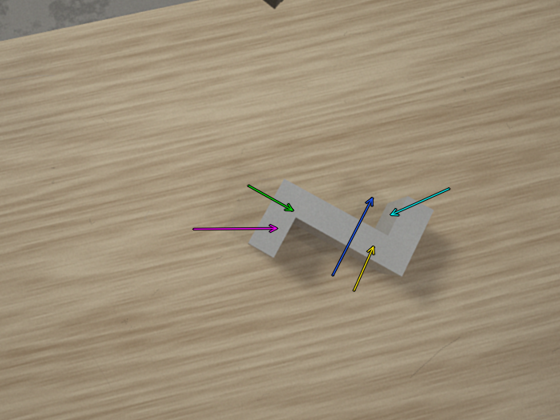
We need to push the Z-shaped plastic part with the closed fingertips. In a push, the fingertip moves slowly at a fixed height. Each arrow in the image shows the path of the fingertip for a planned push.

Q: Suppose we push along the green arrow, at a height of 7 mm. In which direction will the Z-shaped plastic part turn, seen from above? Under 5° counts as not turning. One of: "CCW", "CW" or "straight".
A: straight
